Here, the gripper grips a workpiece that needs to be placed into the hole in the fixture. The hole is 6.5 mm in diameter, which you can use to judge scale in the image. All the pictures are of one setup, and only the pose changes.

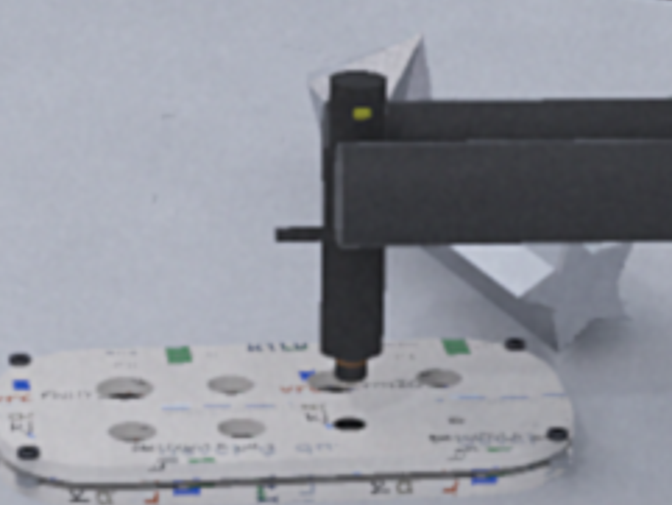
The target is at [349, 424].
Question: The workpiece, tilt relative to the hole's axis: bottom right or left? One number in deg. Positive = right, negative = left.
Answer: 0
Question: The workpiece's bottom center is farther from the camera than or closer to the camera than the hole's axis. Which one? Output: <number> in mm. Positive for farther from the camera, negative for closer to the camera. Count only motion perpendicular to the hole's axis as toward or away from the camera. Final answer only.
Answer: 0.0
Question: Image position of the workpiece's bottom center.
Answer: [350, 376]

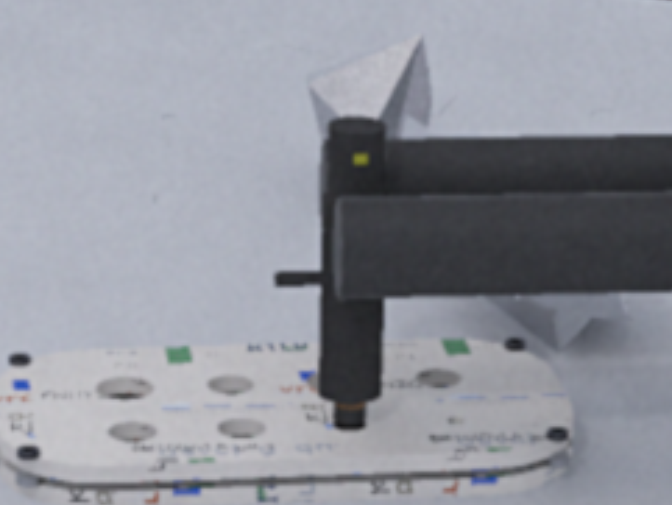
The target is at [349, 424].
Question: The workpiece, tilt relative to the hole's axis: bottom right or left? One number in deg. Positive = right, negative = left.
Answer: 0
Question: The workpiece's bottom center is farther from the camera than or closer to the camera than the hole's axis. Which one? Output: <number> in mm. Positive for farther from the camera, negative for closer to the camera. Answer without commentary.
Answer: 0.1
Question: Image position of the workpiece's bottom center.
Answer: [349, 419]

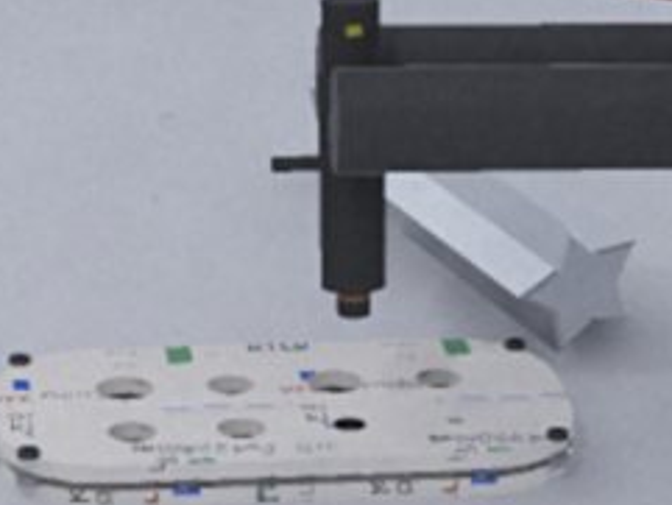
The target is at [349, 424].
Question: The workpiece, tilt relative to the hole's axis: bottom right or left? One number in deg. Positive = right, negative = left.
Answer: 2
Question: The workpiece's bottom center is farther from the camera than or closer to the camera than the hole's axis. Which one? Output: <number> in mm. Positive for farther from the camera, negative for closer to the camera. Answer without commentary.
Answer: -7.1
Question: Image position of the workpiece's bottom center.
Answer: [354, 314]

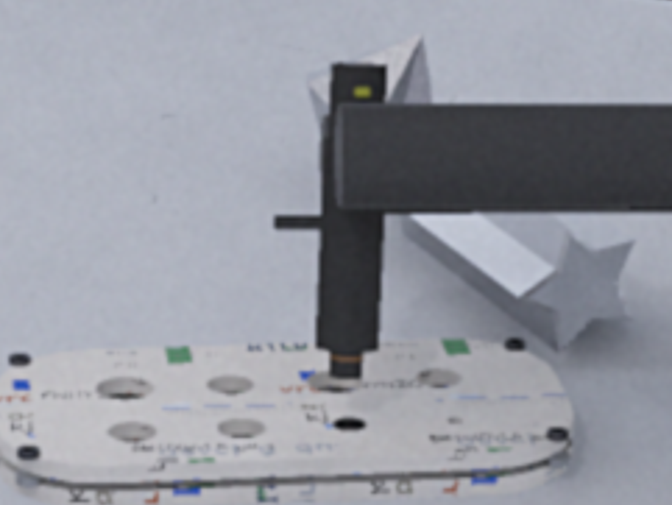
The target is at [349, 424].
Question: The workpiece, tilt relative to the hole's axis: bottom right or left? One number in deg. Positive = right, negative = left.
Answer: -1
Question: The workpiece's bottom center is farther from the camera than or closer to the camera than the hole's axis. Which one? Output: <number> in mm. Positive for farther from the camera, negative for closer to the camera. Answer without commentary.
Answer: -0.7
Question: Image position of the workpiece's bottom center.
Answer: [345, 377]

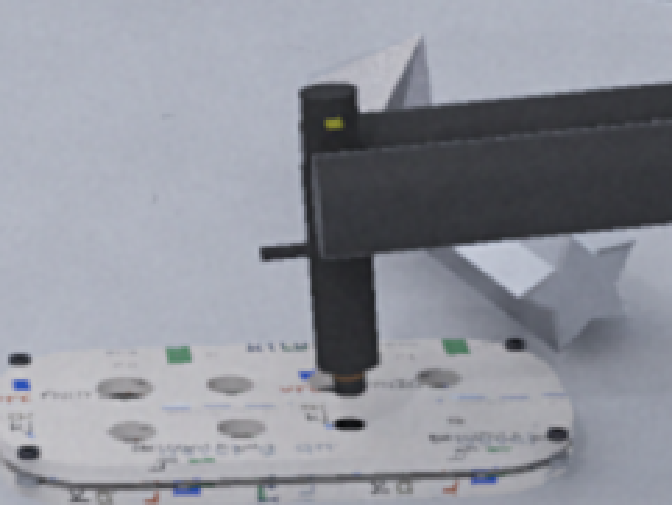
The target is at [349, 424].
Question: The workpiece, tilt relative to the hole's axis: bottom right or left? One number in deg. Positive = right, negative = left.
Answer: 5
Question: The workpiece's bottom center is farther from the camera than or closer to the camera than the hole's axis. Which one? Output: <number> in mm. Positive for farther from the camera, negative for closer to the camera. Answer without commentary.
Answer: -3.5
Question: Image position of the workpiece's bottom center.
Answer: [350, 391]

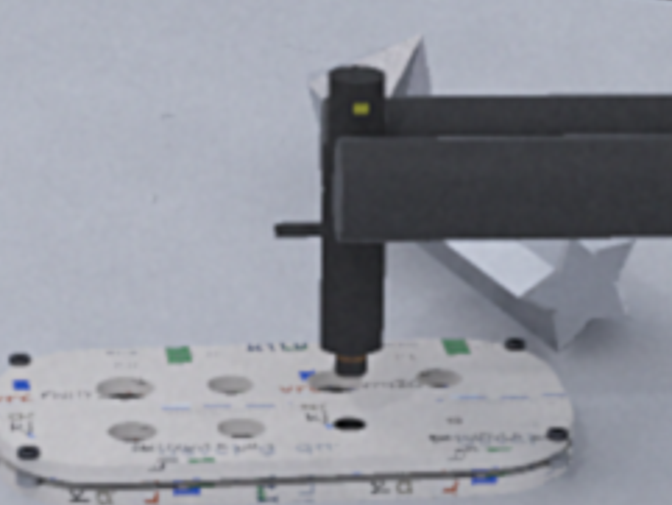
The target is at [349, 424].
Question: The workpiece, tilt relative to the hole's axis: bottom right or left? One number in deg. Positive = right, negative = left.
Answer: 0
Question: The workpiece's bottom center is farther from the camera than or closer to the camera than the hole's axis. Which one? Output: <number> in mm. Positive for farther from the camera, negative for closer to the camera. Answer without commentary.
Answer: 0.0
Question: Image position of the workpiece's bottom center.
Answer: [350, 372]

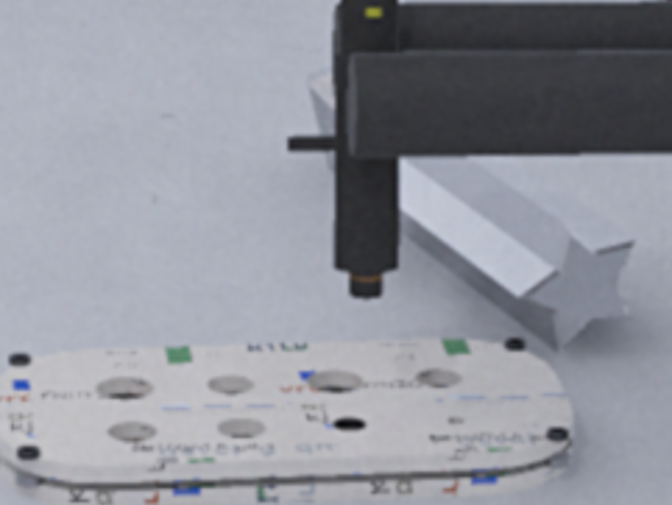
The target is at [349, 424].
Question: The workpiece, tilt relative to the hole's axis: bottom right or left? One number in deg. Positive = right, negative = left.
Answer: 1
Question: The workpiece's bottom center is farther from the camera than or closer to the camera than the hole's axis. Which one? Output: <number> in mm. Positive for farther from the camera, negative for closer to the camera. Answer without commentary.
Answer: -0.3
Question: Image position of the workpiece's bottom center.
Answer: [366, 295]

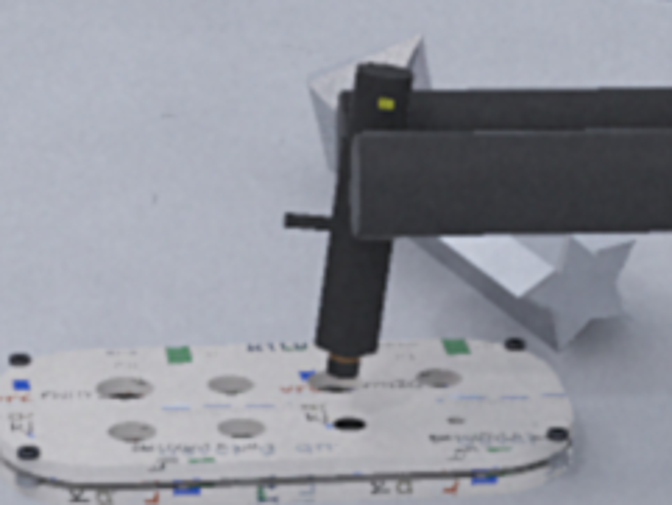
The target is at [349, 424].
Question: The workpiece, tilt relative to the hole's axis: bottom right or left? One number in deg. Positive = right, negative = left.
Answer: -6
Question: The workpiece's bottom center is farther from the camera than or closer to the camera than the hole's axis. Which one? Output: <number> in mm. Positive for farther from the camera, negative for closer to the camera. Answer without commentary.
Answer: -3.9
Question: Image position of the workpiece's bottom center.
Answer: [342, 373]
